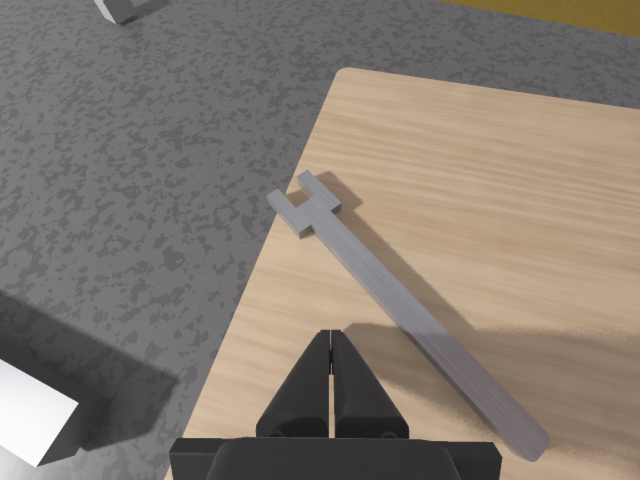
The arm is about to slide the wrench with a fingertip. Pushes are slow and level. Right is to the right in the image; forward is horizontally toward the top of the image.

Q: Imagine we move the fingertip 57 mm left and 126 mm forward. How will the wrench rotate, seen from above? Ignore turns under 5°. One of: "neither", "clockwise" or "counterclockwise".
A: neither
